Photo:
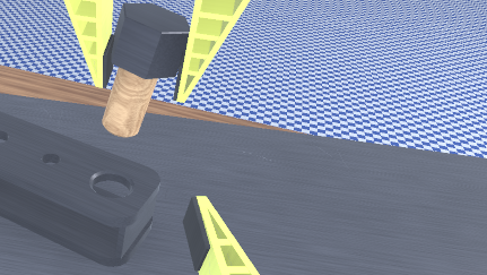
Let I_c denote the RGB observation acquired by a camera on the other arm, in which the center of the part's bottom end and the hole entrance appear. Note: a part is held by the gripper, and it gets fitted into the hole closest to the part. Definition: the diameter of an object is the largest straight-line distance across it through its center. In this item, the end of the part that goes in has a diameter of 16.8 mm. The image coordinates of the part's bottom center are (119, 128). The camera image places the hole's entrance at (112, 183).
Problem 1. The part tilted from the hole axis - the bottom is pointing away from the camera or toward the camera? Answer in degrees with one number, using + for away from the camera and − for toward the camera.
1.2
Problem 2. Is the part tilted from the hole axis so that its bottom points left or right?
Left
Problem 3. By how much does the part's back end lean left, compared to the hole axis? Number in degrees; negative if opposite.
-9.6
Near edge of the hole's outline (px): (110, 195)
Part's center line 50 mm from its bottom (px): (155, 22)
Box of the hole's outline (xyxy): [92, 171, 131, 196]
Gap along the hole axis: 31 mm
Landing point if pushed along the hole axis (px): (112, 182)
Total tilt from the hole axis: 9.7 degrees
